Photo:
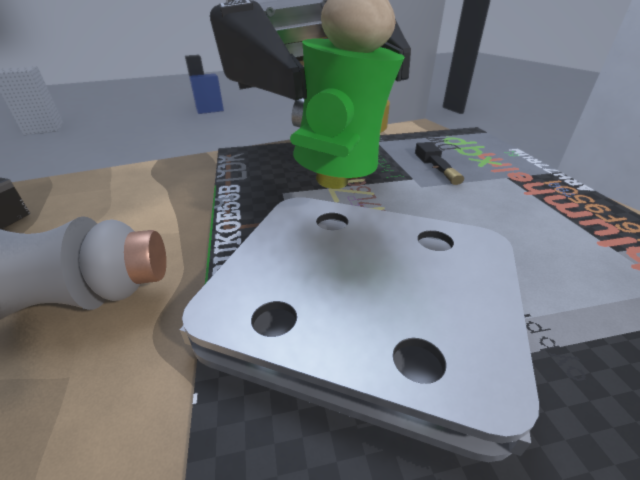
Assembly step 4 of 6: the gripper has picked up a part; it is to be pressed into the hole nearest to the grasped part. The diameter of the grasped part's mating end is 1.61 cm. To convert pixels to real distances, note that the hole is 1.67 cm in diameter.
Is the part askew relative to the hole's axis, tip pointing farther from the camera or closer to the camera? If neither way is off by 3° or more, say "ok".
ok
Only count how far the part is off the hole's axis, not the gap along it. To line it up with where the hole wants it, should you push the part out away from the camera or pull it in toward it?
Pull in
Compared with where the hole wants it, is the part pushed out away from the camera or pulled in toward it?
Pushed out
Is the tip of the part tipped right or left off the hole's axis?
left
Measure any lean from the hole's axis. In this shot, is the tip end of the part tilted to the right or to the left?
It's tilted to the left.
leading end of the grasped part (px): [331, 181]
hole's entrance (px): [332, 221]
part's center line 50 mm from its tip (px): [349, 72]
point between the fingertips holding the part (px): [353, 75]
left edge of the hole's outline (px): [316, 220]
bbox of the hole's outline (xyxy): [316, 212, 347, 229]
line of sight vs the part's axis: 63°
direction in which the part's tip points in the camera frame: [-0.12, 0.79, 0.61]
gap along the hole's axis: 22.1 mm
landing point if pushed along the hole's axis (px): [331, 218]
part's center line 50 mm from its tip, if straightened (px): [333, 71]
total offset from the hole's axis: 2.4 mm
